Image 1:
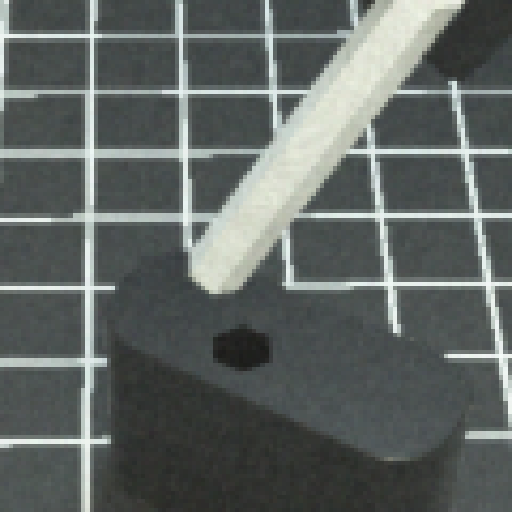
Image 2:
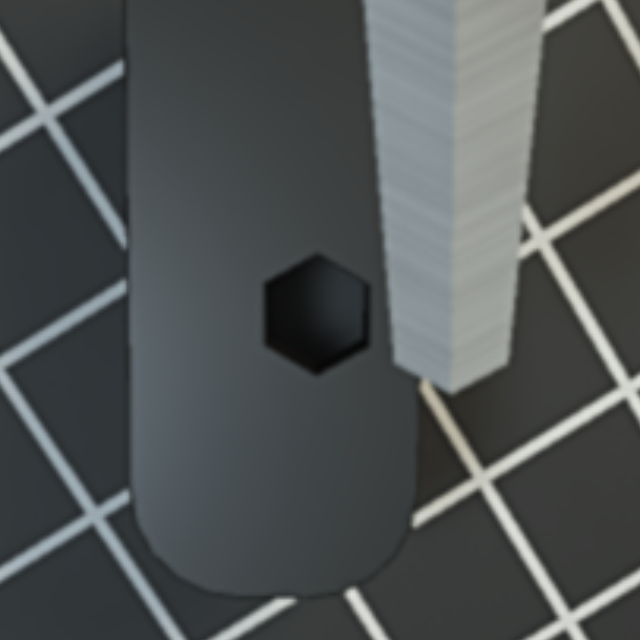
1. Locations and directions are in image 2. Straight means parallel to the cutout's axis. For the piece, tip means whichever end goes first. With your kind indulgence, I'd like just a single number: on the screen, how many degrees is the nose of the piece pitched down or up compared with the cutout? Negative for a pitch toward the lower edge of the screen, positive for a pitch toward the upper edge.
-25°

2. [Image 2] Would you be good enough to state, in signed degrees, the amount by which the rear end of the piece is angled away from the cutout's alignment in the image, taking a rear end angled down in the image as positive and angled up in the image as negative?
-25°

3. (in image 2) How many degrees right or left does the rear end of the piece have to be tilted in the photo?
4° right.

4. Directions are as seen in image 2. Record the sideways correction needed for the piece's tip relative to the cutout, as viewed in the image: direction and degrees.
Left, 4°

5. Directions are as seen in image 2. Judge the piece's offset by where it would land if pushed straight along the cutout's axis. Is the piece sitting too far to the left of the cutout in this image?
No

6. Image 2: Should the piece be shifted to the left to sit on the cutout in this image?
Yes

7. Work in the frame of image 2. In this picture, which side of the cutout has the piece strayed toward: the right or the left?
It has strayed toward the right.
